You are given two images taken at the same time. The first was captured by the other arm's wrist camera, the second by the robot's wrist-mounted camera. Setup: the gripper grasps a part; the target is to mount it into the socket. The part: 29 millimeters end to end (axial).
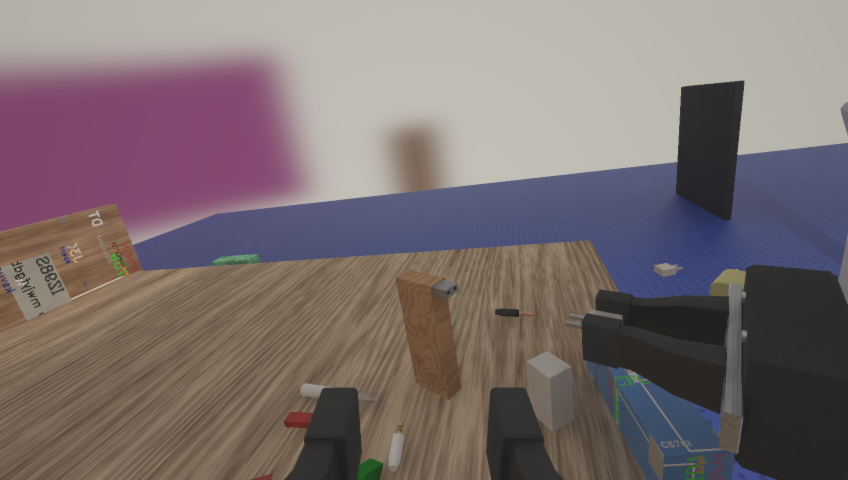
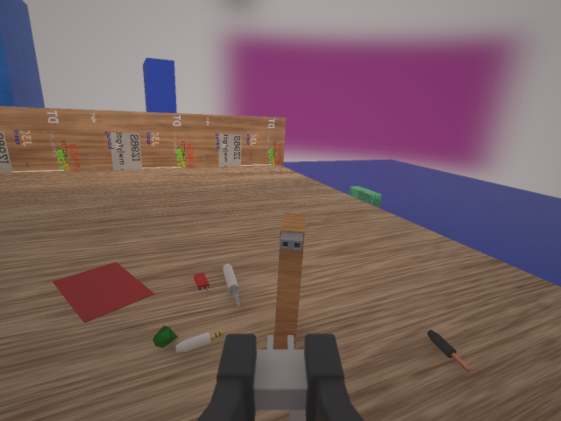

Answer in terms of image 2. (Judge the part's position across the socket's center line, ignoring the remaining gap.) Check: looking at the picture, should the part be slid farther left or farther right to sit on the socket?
Farther left

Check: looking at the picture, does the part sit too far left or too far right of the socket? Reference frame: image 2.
Too far right

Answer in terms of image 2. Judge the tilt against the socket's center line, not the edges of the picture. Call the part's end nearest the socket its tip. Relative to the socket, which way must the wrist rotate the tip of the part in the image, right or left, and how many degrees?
Right, 5 degrees

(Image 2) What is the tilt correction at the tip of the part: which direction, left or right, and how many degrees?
Right, 5°

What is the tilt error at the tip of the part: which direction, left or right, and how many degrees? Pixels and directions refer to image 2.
Left, 5°
